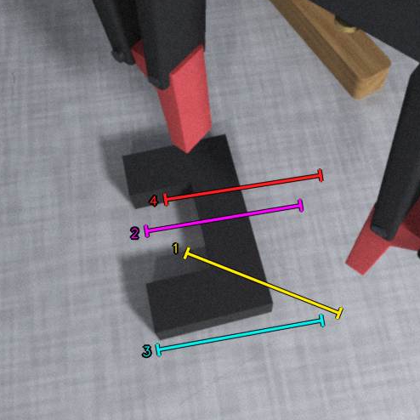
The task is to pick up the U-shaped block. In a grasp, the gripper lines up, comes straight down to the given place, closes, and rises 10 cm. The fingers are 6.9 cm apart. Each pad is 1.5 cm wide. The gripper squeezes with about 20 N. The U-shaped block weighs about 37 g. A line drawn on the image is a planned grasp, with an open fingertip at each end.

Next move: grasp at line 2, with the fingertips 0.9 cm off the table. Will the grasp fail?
No.
